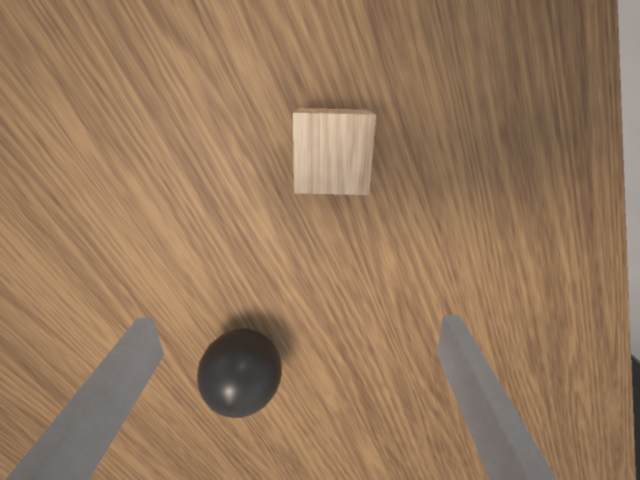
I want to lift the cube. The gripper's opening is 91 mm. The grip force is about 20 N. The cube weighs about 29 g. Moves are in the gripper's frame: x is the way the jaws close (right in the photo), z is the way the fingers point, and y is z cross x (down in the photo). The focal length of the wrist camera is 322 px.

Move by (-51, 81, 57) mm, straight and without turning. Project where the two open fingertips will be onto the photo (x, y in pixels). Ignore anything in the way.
(153, 374) and (304, 374)

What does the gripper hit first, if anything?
Nothing
